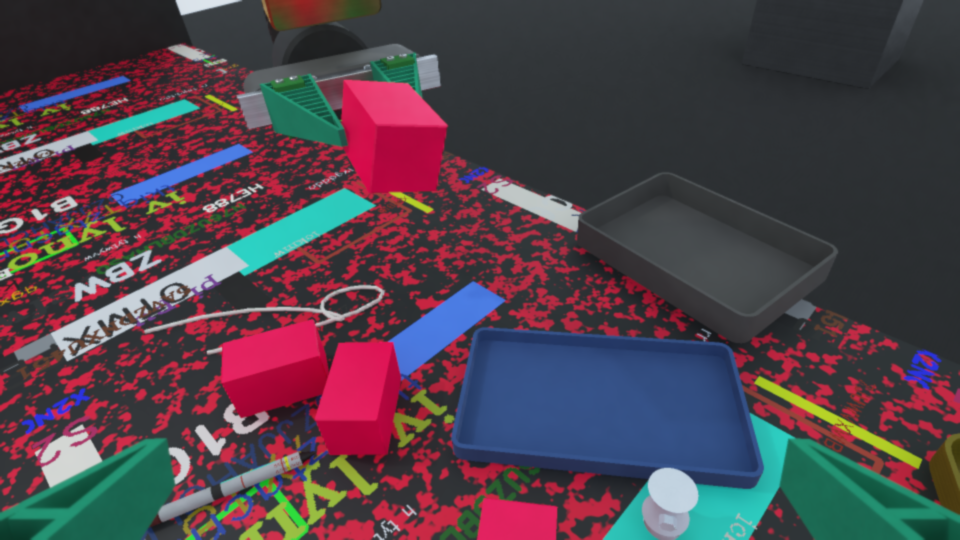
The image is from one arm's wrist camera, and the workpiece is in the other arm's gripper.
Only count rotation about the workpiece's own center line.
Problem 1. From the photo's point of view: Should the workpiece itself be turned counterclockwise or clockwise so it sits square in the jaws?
Counterclockwise
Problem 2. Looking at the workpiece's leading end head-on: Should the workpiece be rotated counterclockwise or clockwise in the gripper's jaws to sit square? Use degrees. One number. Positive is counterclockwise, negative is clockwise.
15
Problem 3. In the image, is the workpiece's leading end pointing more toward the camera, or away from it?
Toward
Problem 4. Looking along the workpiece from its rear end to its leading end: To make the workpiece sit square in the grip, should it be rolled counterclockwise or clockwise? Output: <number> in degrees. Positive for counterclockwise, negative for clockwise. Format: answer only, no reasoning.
-15
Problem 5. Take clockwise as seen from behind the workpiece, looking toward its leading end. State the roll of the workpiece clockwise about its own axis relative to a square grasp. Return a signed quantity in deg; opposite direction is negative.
-15
